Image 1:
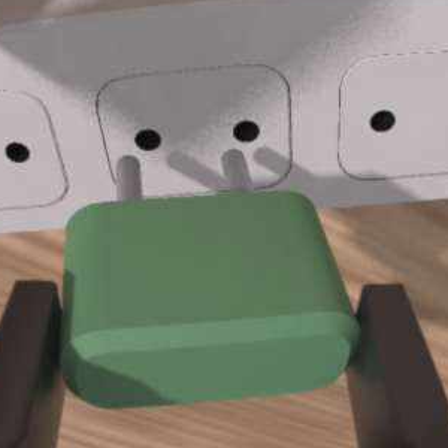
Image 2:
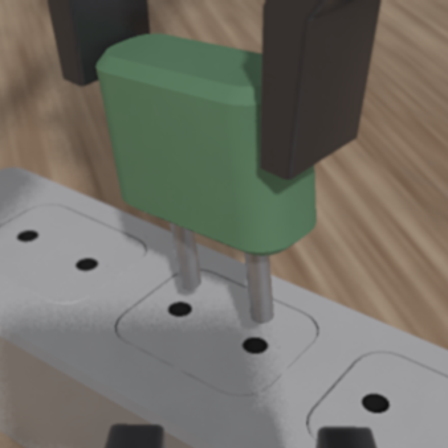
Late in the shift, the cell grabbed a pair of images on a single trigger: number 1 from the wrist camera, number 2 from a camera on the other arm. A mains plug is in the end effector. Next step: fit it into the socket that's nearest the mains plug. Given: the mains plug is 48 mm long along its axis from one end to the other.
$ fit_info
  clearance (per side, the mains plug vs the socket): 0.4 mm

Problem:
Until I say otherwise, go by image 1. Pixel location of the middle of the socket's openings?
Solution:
(196, 135)
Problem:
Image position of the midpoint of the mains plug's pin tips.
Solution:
(180, 160)
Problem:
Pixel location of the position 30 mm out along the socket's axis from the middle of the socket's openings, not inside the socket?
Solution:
(196, 245)
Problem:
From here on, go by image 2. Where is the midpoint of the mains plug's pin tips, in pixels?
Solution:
(225, 301)
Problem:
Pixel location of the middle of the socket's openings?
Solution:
(216, 326)
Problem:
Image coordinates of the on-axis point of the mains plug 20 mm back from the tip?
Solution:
(214, 210)
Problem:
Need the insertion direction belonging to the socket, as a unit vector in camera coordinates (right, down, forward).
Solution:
[0.00, 0.77, 0.64]
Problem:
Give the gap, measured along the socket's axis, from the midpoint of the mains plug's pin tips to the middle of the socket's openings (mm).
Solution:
8.6
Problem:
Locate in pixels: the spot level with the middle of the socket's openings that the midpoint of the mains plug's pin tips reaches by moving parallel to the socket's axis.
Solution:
(225, 334)
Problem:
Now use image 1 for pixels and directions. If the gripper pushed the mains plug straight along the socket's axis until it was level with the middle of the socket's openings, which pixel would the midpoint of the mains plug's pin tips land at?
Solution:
(181, 133)
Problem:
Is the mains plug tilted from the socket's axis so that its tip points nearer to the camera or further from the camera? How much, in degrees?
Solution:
1° further
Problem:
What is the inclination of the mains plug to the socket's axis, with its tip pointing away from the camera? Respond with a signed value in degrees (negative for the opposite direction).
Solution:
1
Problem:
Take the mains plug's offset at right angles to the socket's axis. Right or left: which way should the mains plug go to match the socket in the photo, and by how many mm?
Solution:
Right, 3.0 mm
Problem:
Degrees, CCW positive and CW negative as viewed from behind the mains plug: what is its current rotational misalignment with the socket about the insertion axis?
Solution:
-7°
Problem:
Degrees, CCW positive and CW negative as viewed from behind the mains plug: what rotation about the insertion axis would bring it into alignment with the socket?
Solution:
7°
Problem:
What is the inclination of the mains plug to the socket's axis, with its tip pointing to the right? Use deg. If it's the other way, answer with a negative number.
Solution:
-7
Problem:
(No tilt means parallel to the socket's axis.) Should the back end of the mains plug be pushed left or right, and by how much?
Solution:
Left, 7°
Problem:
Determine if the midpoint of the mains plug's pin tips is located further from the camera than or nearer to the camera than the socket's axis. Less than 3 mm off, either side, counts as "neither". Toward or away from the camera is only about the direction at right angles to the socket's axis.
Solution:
neither
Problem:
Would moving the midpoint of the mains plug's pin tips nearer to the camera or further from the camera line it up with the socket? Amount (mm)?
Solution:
0.6 mm further
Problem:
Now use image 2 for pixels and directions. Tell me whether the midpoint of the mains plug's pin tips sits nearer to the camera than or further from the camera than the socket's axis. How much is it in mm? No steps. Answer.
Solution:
2.5 mm nearer
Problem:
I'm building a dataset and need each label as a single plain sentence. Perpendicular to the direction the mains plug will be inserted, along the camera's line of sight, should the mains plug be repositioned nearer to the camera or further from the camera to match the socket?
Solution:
It should be repositioned further from the camera.
